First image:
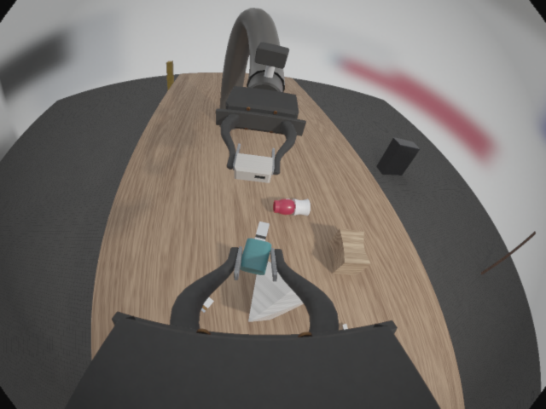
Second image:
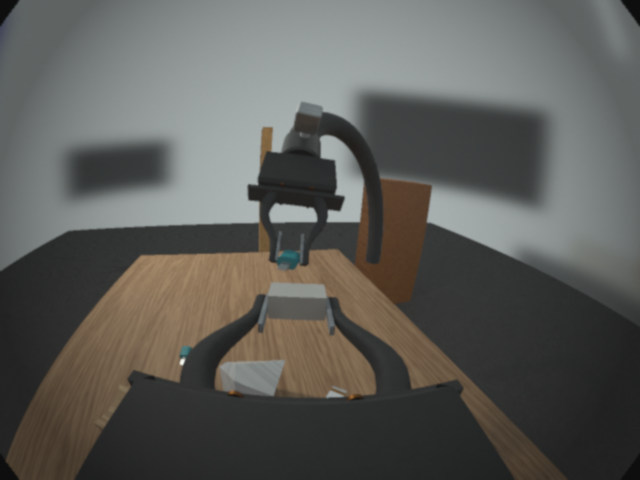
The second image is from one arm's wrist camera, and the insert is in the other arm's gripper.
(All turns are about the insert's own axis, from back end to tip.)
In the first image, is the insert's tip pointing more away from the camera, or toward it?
away
